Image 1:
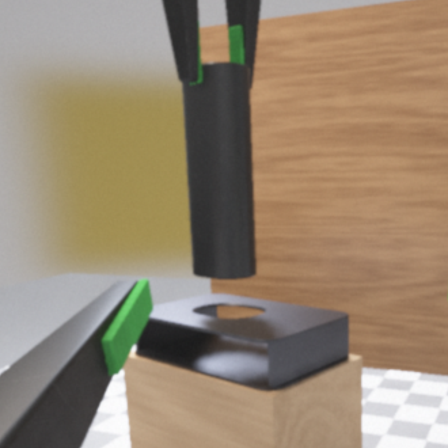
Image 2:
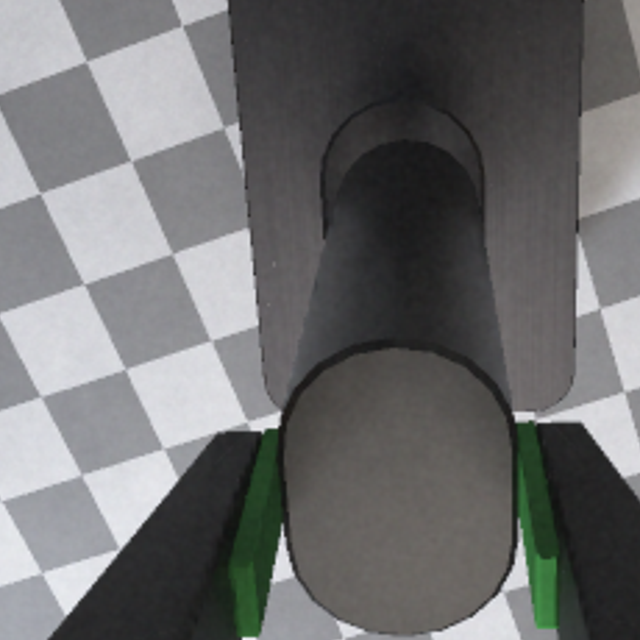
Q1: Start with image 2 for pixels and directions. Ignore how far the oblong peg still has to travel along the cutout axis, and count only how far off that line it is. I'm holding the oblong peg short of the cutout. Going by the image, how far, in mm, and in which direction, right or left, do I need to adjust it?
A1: 1 mm, left

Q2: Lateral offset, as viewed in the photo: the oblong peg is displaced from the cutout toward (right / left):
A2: Right

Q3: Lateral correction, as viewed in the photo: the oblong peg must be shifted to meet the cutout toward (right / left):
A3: Left
